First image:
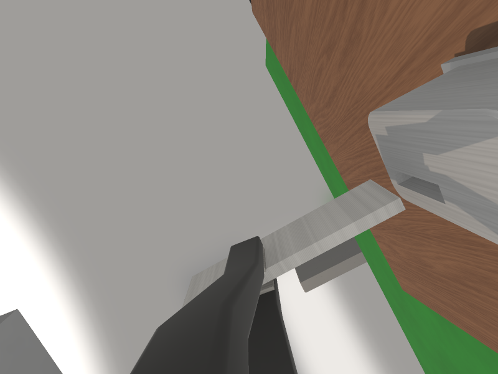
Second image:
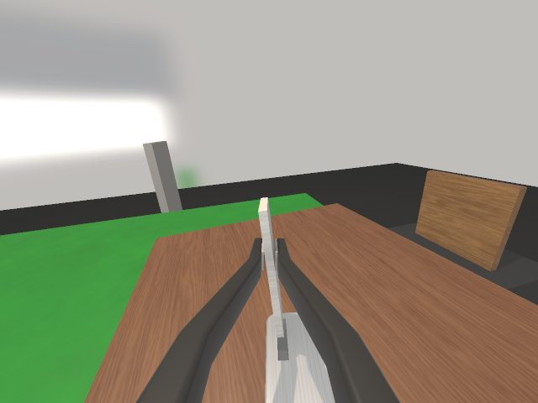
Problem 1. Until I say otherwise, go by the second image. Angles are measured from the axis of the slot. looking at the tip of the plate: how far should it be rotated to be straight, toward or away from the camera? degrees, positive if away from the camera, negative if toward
+4°

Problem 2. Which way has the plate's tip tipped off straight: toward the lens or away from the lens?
Toward the lens, by 4°.

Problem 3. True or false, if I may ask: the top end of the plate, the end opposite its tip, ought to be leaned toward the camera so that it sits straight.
True

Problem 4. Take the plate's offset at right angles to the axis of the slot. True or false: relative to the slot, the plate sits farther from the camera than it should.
True

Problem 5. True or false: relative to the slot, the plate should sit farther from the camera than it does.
False

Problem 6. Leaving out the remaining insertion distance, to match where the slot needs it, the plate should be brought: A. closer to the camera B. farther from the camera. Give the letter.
A

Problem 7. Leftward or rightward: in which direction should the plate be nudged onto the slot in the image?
Rightward

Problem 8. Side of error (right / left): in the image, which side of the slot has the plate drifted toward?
Left

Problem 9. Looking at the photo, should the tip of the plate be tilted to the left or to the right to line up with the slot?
To the left.

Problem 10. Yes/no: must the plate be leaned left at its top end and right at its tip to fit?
no
